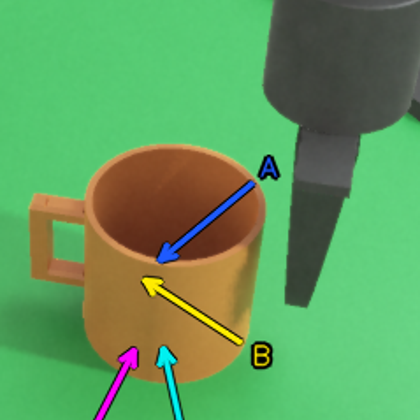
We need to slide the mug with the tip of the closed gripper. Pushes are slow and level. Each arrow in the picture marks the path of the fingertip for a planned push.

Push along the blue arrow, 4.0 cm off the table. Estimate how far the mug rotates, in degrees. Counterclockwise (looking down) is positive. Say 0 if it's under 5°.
0
